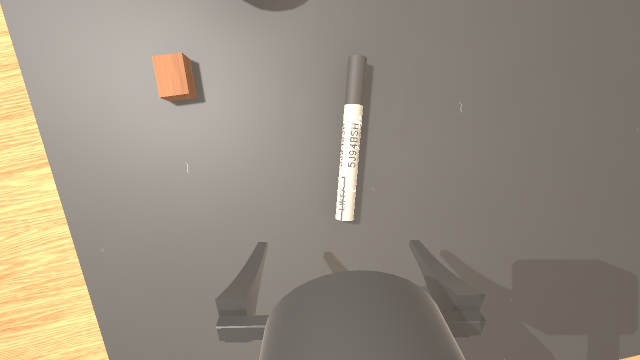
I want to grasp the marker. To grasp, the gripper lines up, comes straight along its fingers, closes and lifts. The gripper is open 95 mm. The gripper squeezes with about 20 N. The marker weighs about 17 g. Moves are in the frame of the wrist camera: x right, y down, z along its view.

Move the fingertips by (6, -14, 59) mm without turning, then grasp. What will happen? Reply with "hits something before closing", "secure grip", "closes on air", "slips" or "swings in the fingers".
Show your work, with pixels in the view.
Open fingertips: (288, 211) and (393, 210)
Their height above the table: 7 mm
Way in: clear.
The fingers overlap it by 11 mm from their tips.
Width at the pads: 16 mm
Once gripped, the pads press on it about 5° from head-on.
Weight: about 17 g
Center of mass: (350, 140)
The pads can hold that.
Answer: secure grip
